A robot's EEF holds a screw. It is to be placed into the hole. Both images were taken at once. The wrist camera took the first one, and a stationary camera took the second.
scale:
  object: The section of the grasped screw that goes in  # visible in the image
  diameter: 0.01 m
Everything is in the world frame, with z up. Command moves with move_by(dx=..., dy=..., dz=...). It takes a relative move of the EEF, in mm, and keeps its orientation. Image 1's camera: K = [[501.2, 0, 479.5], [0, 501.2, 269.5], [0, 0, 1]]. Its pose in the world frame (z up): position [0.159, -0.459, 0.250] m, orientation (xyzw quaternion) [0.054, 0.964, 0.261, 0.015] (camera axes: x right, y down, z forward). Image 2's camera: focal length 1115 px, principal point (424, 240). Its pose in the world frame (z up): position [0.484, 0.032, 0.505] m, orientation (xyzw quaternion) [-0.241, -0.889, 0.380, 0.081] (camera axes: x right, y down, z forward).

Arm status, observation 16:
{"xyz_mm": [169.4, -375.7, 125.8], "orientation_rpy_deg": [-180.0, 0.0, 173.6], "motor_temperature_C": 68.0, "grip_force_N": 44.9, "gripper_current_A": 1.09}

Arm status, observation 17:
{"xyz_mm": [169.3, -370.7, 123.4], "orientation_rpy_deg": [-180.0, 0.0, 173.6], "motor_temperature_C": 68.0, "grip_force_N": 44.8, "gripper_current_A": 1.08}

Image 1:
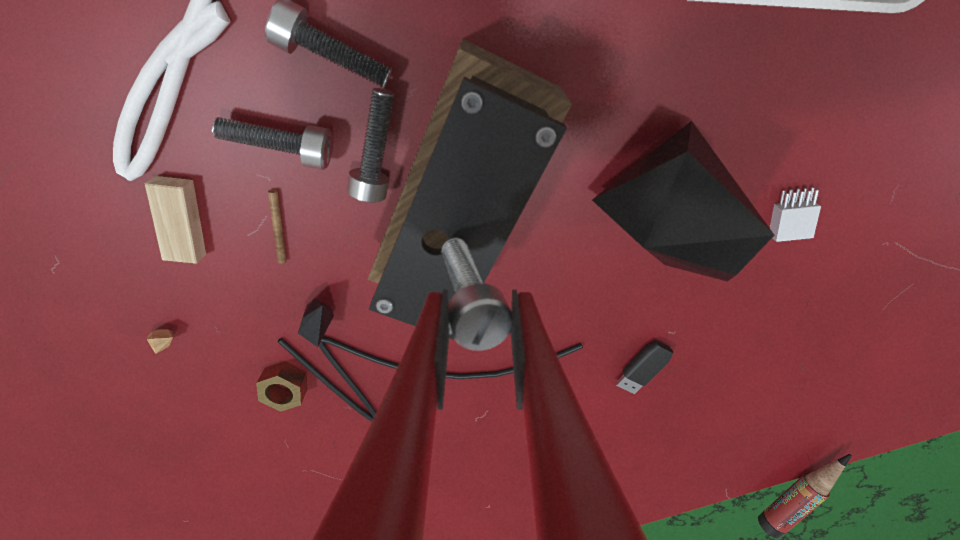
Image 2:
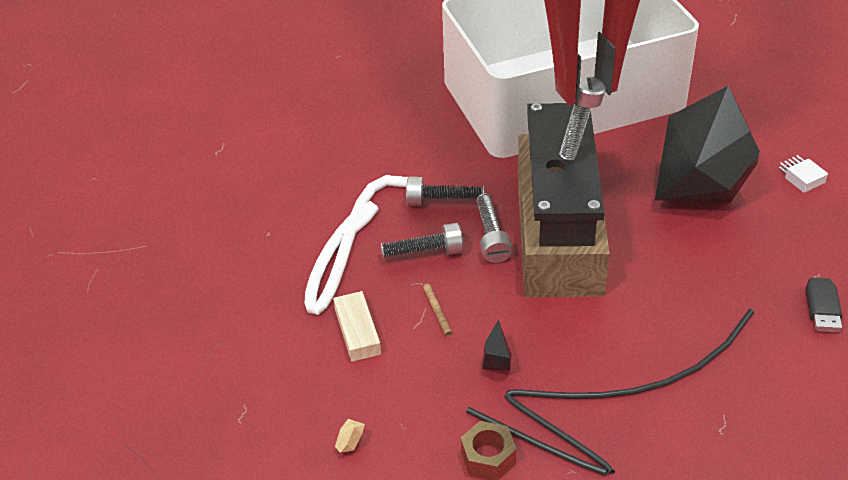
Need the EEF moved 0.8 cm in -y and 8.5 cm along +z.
move_by(dx=0.0, dy=-8.0, dz=85.0)
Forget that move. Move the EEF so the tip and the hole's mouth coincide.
move_by(dx=7.4, dy=-0.9, dz=-5.0)
